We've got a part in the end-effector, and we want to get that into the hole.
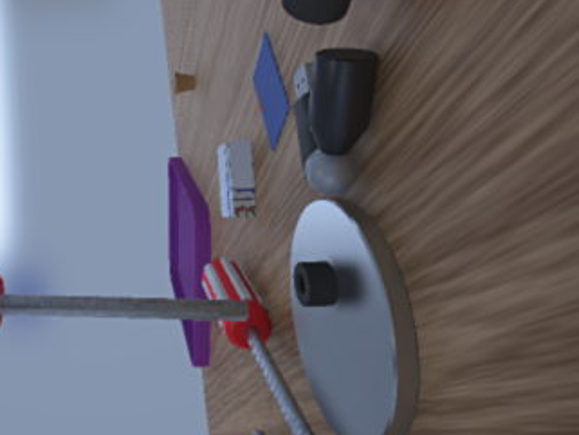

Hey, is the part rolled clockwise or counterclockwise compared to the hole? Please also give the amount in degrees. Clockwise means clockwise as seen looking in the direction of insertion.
Hard to tell from this view: probably between 38.0° clockwise and 2.0° counterclockwise. I'd look again from closer, or from another side.
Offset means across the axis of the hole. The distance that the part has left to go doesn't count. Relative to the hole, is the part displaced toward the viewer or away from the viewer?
Away from the viewer
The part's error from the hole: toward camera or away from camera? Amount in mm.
Away from camera, 5.0 mm.
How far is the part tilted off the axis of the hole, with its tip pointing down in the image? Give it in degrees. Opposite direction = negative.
3.2
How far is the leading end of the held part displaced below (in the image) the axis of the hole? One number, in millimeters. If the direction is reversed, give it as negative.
8.1
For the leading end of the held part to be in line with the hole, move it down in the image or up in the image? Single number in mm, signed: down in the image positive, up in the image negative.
-8.1
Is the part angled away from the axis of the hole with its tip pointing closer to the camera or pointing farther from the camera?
farther
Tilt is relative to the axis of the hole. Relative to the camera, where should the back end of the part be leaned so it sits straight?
Away from the camera
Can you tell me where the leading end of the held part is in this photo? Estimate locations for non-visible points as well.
x=246, y=310
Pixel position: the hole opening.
x=300, y=284
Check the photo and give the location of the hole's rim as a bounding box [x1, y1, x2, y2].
[297, 274, 304, 294]
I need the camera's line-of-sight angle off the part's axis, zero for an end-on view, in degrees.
74.0
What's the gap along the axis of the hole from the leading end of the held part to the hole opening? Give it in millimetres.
18.1 mm
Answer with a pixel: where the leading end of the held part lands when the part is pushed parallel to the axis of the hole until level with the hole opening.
x=299, y=309
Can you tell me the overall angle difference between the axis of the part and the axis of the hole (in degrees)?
4.1
